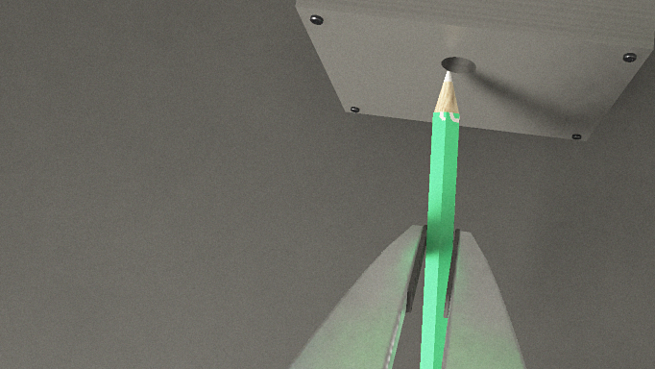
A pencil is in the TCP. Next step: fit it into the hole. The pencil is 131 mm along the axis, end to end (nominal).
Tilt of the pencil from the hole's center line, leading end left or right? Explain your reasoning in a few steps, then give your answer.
Leading end at (448, 71)
50 mm back along its center line: (441, 216)
If it were straight, that would be at (429, 212)
The difference has a component of 12.4 px right
At about 2.96 px/mm, that's 12.4 / 2.96 = 4.2 mm
Its rear end leans asin(4.2 / 50) = 5° that way, so its leading end points left
Answer: left
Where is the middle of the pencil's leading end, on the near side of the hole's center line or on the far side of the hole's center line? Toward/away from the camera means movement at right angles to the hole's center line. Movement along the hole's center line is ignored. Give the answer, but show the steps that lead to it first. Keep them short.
Leading end at (448, 71), hole at (458, 65)
Gap along the axis ≈ 4.1 mm
Pushed straight in, it lands at (450, 60)
Its miss has a component of 3.4 px to the near side
Scale that way ≈ 1.32 px/mm
Offset = 3.4 / 1.32 = 2.6 mm
Answer: near side
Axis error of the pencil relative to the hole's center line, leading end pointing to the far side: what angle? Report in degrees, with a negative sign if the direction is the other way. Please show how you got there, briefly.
If it were straight, the pencil would be seen about 65° from end-on
It's seen about 76° from end-on
Its rear end leans 76 - 65 = 11° to the far side, so its leading end points to the near side
Answer: -11
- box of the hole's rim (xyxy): [441, 56, 476, 73]
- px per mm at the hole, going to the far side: 1.3
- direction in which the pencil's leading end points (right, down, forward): [0.05, -1.00, -0.01]
